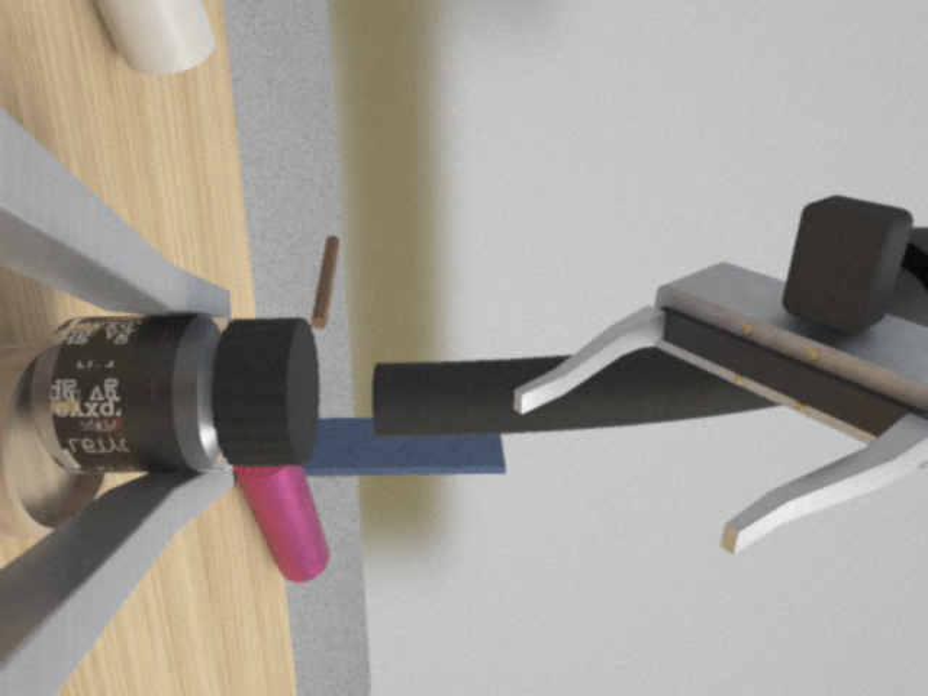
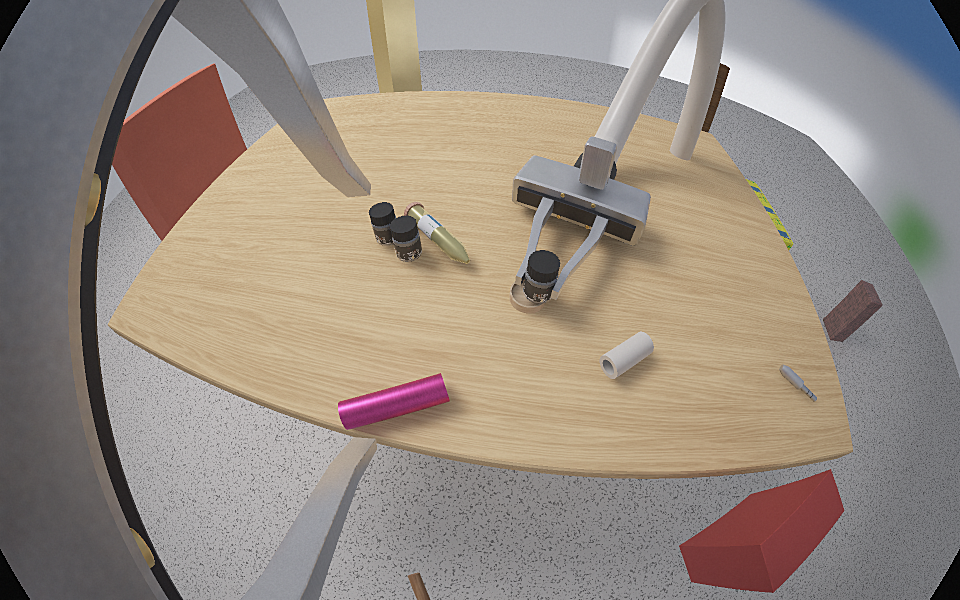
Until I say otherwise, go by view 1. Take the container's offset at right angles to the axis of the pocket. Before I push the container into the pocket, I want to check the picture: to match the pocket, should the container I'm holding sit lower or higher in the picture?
lower
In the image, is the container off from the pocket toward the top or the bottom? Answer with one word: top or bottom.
top
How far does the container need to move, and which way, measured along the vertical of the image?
7.9 mm toward the bottom
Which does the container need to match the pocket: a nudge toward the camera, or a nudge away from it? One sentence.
It needs a nudge away from the camera.
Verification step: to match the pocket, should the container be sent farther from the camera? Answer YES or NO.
YES
